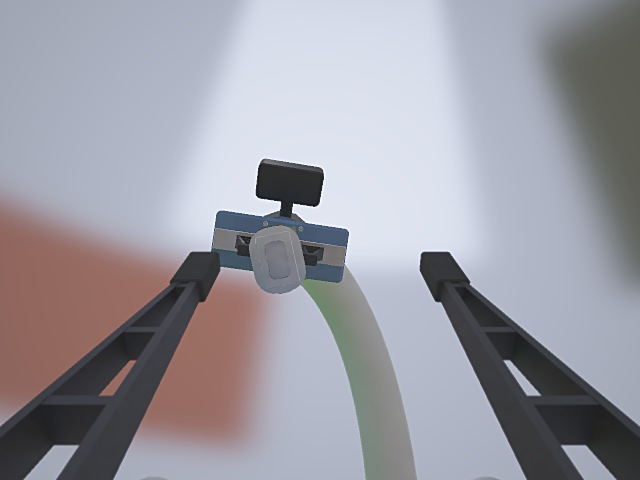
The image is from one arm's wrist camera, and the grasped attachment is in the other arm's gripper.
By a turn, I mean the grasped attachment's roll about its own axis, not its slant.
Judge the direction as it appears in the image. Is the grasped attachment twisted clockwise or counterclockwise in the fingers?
counterclockwise
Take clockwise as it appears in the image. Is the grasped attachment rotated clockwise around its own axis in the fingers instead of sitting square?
no
